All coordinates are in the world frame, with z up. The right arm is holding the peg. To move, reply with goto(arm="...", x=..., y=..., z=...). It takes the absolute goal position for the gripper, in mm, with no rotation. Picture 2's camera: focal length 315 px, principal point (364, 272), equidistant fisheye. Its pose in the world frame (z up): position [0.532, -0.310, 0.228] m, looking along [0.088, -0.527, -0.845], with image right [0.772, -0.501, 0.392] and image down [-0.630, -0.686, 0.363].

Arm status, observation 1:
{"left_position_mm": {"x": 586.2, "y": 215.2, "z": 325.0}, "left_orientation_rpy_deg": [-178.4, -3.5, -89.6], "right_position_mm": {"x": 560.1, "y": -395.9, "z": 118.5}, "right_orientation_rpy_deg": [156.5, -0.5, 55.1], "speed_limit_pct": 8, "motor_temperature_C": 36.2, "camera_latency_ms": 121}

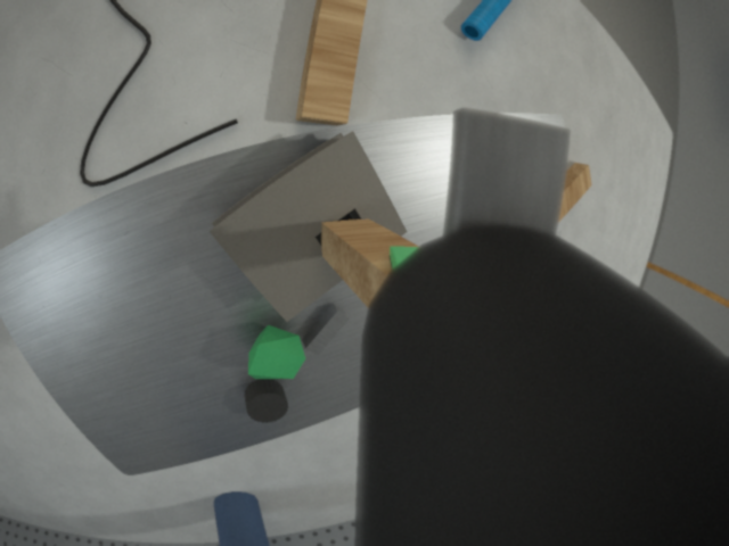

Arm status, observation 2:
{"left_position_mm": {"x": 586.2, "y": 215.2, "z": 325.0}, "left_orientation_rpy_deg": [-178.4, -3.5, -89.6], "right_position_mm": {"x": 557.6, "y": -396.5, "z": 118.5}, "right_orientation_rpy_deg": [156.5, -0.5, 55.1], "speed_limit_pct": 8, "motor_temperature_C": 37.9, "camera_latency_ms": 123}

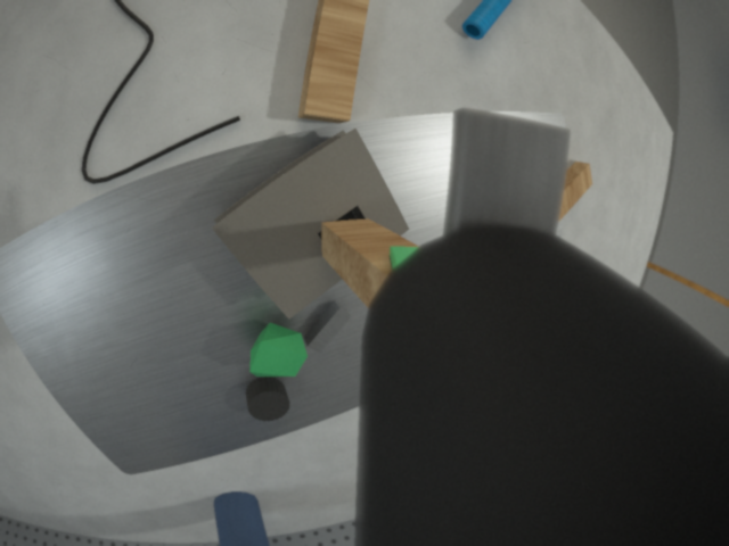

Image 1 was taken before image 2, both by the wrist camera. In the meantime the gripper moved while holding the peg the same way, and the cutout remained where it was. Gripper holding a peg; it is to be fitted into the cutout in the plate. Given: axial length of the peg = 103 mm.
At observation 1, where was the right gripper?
{"x": 560.1, "y": -395.9, "z": 118.5}
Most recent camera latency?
123 ms
